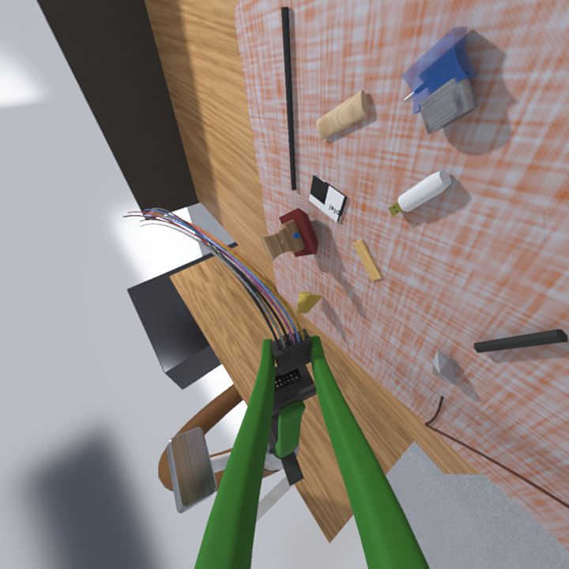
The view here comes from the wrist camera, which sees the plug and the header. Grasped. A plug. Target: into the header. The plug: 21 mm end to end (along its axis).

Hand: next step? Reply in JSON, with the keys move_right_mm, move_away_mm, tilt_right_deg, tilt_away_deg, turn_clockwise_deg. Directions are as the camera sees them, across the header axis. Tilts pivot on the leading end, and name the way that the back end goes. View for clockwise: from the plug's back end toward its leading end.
{"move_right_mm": -5.5, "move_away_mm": -2.2, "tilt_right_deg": 2, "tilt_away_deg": -7, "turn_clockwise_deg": 0}
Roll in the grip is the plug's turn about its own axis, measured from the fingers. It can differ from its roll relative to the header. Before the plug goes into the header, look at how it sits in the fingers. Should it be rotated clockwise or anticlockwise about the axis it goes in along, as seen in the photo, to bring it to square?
It should be rotated clockwise.
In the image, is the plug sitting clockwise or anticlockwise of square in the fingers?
anticlockwise
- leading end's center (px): [293, 362]
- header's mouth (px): [286, 379]
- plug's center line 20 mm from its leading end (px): [290, 343]
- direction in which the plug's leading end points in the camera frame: [0.10, 0.70, 0.71]
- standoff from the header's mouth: 19.2 mm
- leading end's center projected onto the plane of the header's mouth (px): [294, 374]
